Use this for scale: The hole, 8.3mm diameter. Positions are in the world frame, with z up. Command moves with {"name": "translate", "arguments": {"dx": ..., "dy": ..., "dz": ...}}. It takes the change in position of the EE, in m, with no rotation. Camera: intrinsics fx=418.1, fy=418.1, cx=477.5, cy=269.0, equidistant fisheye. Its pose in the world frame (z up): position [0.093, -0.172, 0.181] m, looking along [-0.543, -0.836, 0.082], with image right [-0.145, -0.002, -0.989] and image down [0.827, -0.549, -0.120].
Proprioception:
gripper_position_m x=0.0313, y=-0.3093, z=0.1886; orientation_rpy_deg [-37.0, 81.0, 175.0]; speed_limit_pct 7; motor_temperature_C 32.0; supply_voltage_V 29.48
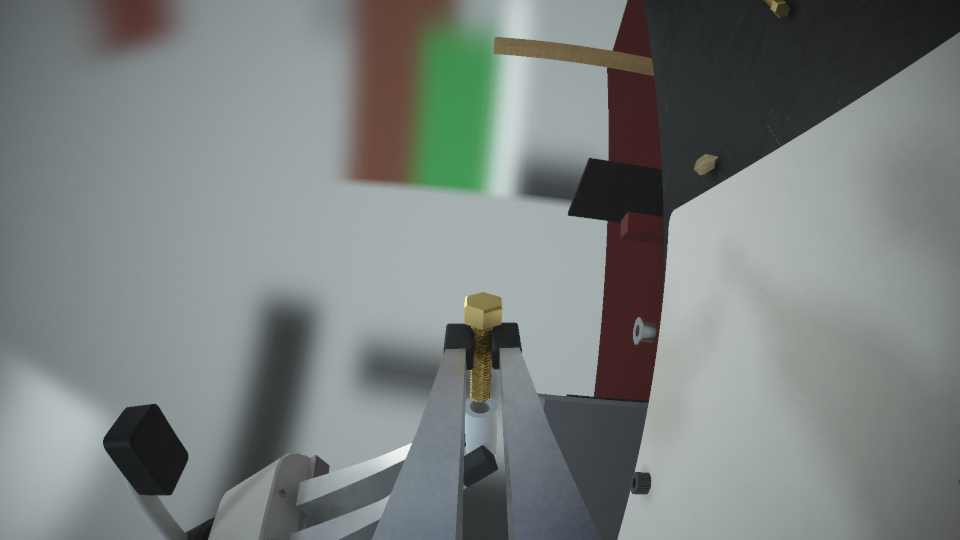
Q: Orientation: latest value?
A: [-37.0, 81.0, 175.0]

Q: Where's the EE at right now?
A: x=0.0313, y=-0.3093, z=0.1886

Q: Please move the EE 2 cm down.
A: {"name": "translate", "arguments": {"dx": 0.0000, "dy": 0.0000, "dz": -0.0200}}
